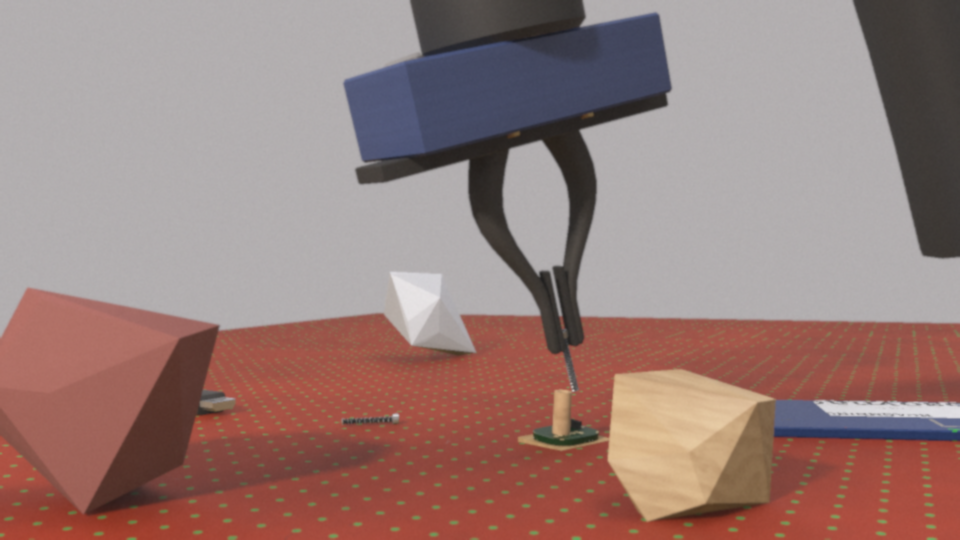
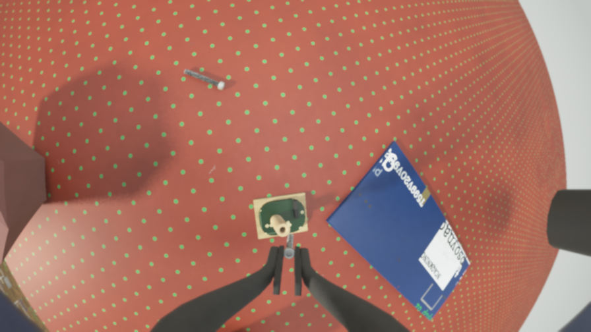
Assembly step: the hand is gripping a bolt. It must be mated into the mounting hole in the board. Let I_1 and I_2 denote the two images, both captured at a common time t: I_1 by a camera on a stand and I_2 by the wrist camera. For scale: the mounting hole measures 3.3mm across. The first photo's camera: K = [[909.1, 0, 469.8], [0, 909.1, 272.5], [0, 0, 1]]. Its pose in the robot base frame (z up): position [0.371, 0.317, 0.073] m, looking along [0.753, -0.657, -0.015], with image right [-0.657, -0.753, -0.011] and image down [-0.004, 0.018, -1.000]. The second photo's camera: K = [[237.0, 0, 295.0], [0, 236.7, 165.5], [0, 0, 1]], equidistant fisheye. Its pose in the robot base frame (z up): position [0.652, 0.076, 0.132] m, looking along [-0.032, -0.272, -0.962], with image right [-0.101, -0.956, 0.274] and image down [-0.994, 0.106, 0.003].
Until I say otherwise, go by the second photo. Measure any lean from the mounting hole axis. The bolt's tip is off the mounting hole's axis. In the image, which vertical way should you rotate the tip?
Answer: Up
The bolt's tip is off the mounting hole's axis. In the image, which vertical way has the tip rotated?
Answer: Down
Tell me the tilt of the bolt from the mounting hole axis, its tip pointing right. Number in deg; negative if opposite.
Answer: 17
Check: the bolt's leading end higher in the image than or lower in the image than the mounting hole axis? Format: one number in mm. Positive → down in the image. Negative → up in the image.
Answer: 3.2
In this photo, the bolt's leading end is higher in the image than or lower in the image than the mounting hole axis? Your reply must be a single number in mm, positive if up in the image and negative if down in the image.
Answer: -3.2
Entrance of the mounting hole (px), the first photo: (563, 391)
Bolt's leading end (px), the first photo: (575, 390)
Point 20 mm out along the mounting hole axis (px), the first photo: (565, 341)
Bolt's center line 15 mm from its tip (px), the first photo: (567, 354)
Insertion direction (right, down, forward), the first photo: [-0.04, 1.00, 0.07]
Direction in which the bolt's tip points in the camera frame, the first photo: [0.24, 0.95, 0.18]
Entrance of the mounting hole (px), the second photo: (283, 230)
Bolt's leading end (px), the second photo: (290, 235)
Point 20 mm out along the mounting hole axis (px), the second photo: (294, 245)
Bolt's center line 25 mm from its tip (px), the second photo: (289, 254)
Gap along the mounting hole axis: 0.6 mm
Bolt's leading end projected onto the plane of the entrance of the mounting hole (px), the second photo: (290, 235)
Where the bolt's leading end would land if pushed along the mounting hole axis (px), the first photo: (575, 392)
